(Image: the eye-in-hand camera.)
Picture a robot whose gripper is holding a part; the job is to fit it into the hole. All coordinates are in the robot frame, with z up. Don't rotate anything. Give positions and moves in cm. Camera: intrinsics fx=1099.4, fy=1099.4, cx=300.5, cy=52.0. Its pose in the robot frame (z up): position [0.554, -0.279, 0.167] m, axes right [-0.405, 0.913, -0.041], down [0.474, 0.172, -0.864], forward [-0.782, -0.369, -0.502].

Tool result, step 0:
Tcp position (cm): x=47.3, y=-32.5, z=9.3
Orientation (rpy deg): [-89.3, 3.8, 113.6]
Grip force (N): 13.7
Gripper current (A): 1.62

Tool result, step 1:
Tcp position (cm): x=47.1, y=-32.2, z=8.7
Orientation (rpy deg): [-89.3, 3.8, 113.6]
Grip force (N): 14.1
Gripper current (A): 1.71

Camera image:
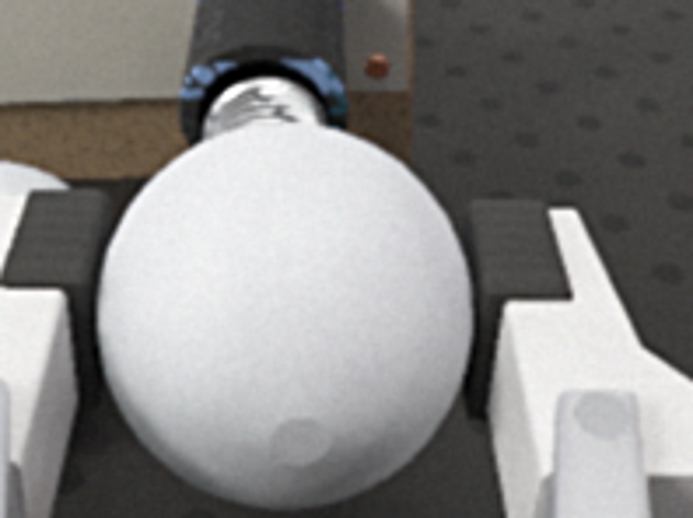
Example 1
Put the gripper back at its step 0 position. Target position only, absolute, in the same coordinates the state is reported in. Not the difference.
x=47.3, y=-32.5, z=9.3

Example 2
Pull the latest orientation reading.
[-89.3, 3.8, 113.6]

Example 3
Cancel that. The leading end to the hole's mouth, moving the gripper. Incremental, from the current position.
x=-0.2, y=-0.1, z=0.1
